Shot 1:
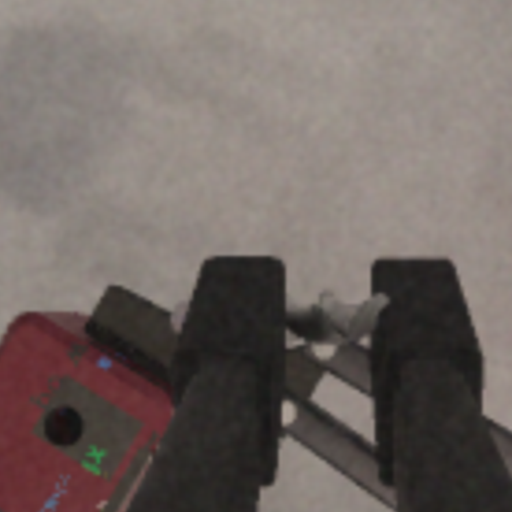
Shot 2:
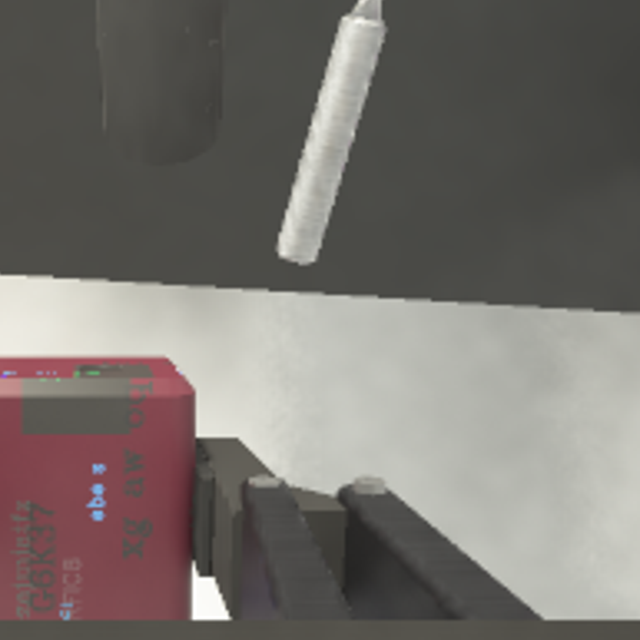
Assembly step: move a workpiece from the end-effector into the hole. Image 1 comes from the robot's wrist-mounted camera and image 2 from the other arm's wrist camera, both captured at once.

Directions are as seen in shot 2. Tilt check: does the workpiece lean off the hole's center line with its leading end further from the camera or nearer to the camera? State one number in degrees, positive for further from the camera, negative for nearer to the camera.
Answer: 16
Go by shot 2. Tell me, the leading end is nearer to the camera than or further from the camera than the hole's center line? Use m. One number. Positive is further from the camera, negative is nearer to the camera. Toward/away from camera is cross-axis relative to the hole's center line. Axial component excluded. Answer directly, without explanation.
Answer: -0.0082
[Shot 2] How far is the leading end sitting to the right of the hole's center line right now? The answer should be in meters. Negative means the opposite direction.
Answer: 0.0321
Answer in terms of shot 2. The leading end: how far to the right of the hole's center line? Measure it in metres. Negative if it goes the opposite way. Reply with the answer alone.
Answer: 0.0321
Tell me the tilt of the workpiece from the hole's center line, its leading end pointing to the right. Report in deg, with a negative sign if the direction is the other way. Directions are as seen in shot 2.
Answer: -12
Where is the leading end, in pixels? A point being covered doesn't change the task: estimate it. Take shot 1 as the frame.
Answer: [189, 318]
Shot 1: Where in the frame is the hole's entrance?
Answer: [63, 426]
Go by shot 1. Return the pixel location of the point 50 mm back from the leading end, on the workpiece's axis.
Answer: [279, 317]
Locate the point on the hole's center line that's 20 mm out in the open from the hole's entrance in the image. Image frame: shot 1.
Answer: [38, 436]
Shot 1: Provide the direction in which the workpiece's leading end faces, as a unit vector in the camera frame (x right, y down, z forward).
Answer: [-0.32, -0.01, 0.95]
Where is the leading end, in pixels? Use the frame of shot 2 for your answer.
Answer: [295, 257]
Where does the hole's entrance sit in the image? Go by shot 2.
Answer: [100, 367]
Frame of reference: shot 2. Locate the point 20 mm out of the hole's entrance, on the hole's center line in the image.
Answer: [100, 252]
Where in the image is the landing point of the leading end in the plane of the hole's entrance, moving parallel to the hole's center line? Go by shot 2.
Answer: [290, 376]
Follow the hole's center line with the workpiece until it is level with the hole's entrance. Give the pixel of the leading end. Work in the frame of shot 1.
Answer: [200, 318]
